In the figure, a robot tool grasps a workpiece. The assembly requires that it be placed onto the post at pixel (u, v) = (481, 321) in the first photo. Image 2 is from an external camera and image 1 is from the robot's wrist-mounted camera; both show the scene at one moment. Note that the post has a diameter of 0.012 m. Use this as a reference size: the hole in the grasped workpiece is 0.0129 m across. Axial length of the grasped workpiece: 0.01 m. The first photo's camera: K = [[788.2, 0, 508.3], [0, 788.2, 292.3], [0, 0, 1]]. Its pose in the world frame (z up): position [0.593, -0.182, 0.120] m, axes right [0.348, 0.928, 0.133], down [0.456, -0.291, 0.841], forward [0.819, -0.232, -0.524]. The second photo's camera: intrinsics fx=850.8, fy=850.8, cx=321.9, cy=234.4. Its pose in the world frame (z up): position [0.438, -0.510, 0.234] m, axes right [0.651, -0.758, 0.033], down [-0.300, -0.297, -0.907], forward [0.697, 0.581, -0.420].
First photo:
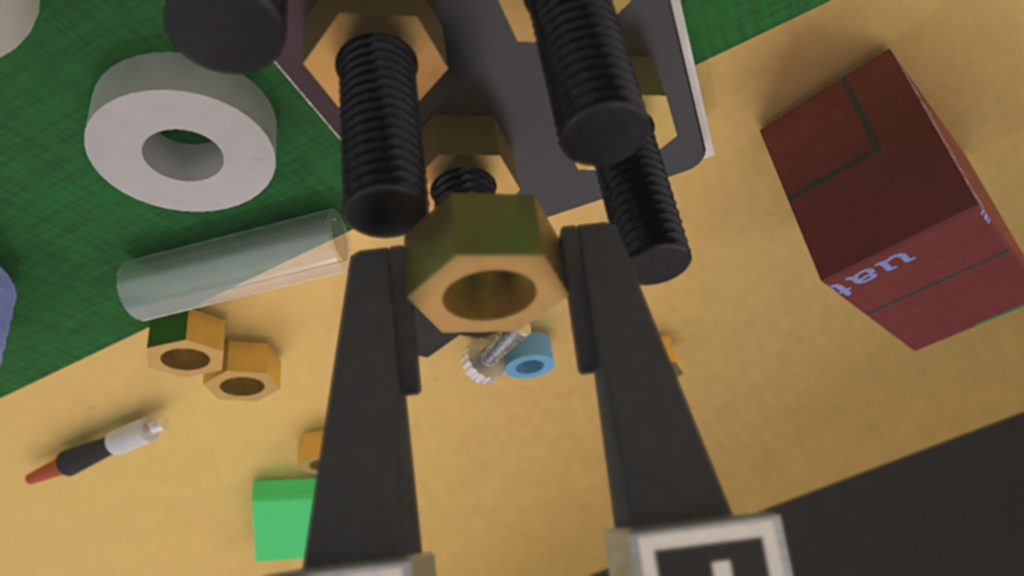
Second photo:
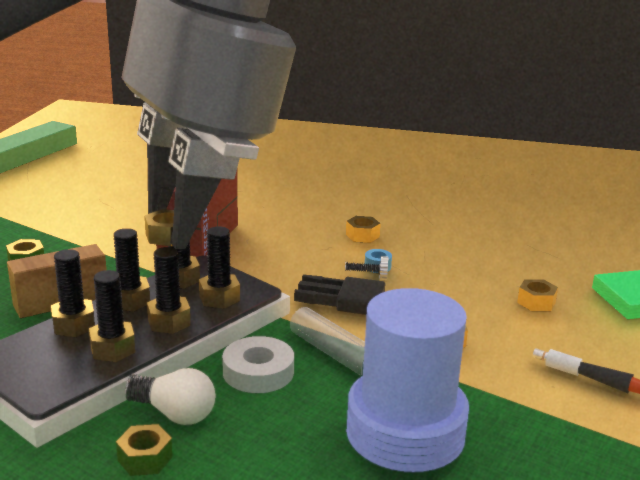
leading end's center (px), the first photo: (482, 235)
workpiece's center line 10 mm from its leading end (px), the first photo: (489, 295)
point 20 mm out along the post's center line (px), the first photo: (495, 430)
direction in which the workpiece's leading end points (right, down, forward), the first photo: [-0.11, -0.84, 0.52]
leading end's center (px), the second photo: (166, 236)
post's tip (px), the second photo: (218, 230)
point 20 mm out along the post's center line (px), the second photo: (217, 194)
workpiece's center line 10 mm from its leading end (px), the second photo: (166, 218)
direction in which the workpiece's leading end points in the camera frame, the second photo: [-0.04, 0.90, 0.44]
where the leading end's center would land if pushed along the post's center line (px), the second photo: (167, 239)
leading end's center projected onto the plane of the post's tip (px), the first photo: (481, 227)
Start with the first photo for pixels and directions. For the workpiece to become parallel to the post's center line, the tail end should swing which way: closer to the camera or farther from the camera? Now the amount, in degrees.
0 degrees
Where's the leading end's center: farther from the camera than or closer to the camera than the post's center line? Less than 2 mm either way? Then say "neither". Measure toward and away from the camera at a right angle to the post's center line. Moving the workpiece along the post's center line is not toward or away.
closer
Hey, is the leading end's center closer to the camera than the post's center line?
yes
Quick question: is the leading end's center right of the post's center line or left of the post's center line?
right
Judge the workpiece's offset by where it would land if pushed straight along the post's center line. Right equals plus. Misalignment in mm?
2 mm
